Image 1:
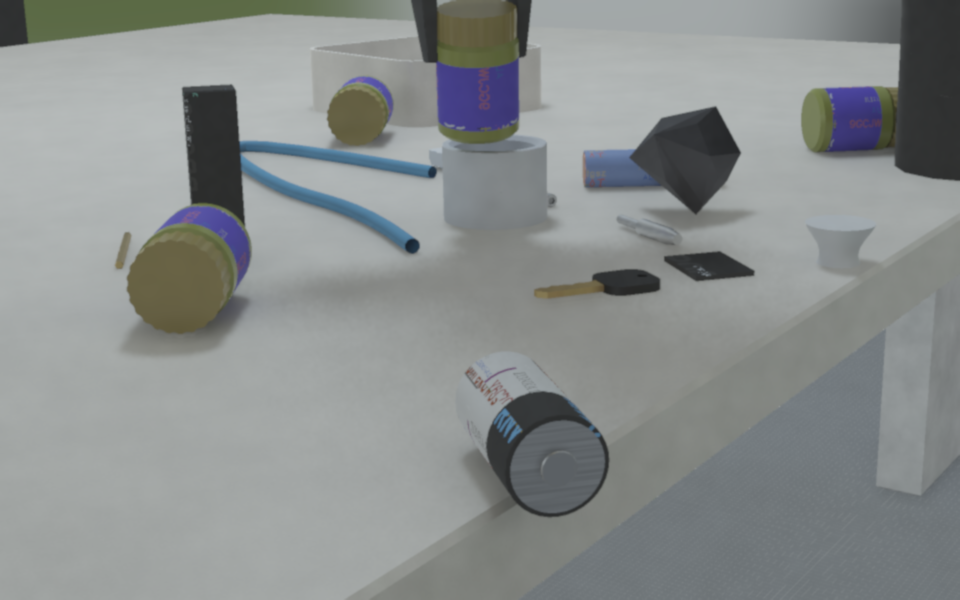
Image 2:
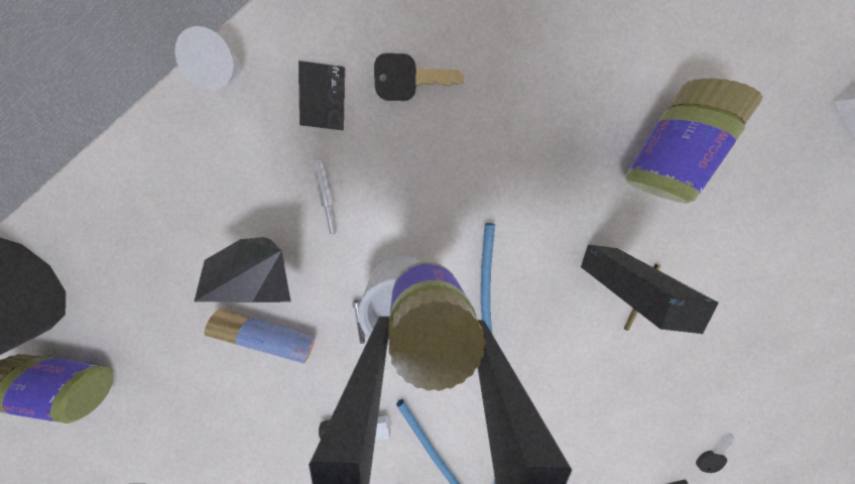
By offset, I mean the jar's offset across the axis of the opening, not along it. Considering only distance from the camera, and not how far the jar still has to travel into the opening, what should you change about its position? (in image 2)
Move it farther from the camera
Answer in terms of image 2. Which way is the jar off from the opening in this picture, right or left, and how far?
Right, 13.6 mm
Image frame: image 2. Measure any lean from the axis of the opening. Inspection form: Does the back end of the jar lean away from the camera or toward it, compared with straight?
The back end leans 9° toward the camera.
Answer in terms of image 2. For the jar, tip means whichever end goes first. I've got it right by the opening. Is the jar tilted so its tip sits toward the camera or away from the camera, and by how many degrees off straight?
Tip away from the camera, 9°
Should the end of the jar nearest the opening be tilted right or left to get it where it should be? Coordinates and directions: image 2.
right
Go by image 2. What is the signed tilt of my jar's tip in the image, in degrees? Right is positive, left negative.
-3°
